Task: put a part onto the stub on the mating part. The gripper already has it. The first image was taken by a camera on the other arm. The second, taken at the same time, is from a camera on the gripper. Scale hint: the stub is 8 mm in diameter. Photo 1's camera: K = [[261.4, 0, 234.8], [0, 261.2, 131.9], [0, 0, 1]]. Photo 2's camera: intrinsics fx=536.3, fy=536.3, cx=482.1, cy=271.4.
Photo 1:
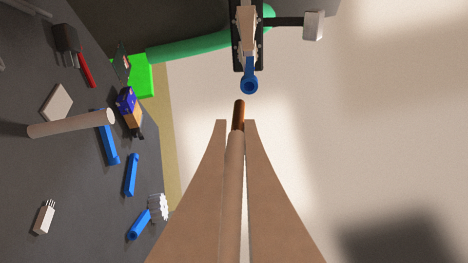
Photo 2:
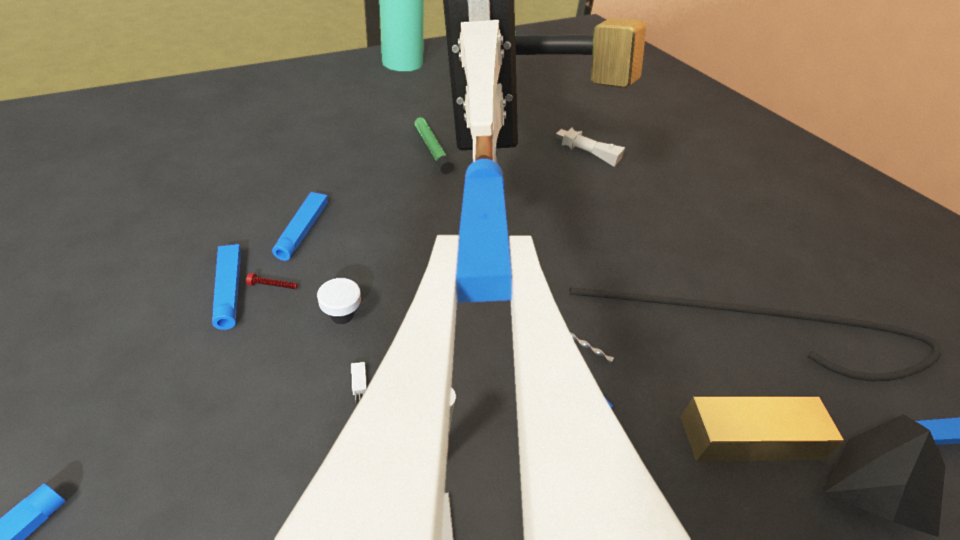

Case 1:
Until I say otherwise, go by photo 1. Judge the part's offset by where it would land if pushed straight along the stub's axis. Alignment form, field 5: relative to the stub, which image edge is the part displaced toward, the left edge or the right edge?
Right edge

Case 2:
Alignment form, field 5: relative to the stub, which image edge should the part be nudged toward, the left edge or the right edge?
Left edge

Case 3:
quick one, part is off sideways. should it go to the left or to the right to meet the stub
to the left

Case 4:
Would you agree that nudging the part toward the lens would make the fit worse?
Yes

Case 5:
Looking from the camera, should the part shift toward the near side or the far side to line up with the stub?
Far side
